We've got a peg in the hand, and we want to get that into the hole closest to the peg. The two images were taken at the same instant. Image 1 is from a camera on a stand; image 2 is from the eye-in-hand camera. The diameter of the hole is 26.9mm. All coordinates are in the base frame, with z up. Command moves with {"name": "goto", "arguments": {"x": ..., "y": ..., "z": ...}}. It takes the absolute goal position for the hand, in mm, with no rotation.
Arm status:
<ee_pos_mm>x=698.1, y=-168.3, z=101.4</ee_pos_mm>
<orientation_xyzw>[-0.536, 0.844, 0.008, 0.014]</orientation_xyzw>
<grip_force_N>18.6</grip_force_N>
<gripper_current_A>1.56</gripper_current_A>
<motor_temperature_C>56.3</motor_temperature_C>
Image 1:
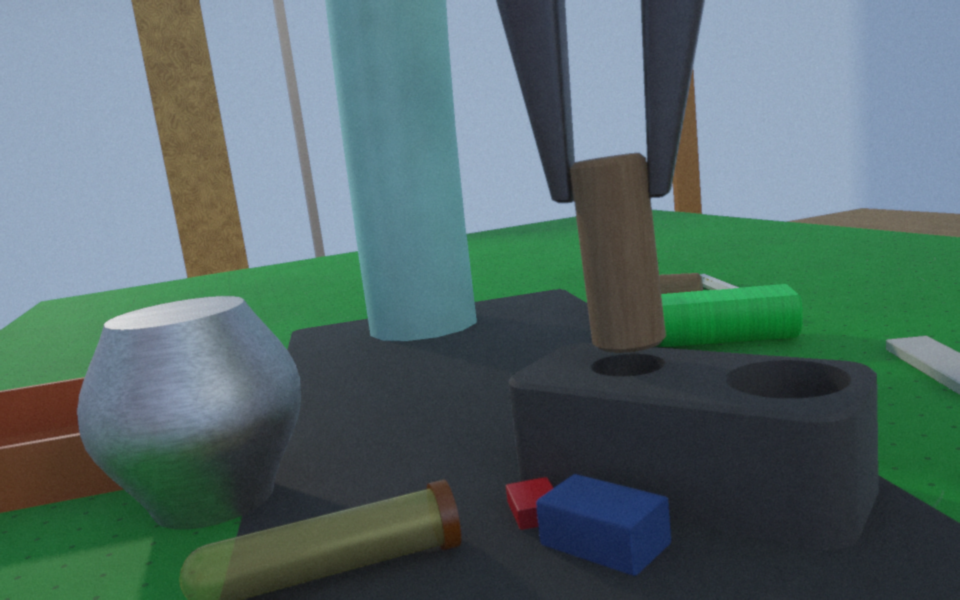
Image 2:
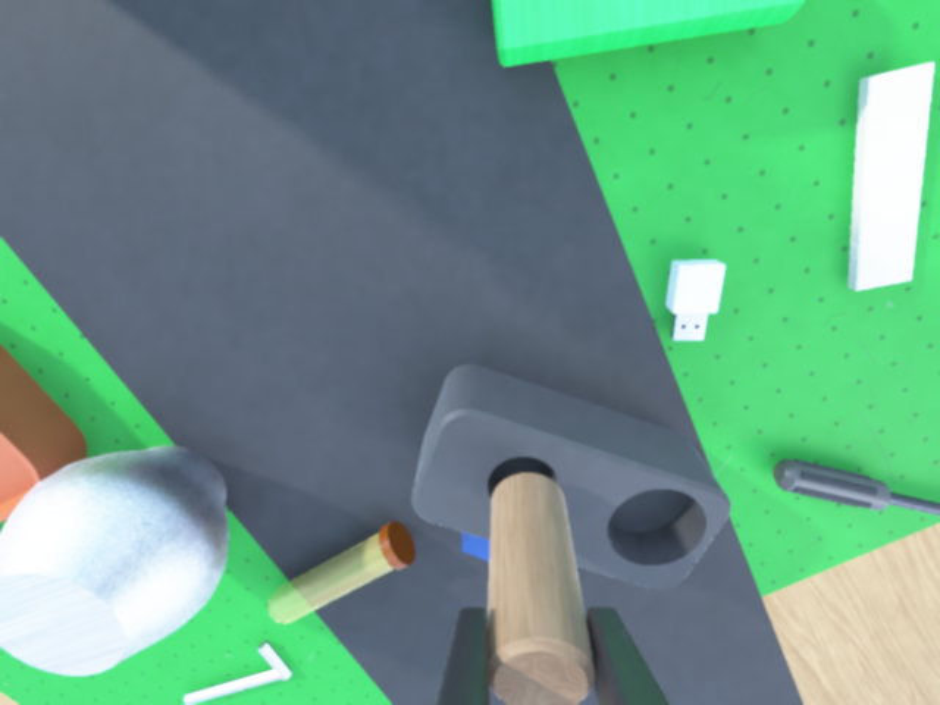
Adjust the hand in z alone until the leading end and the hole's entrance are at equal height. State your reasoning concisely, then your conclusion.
Now at x=698.1, y=-168.3, z=101.4
Move by x=0.0, y=0.0, z=-7.8
x: 698.1 + 0.0 = 698.1
y: -168.3 + 0.0 = -168.3
z: 101.4 - 7.8 = 93.6
Answer: {"name": "goto", "arguments": {"x": 698.1, "y": -168.3, "z": 93.6}}

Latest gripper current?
1.56 A
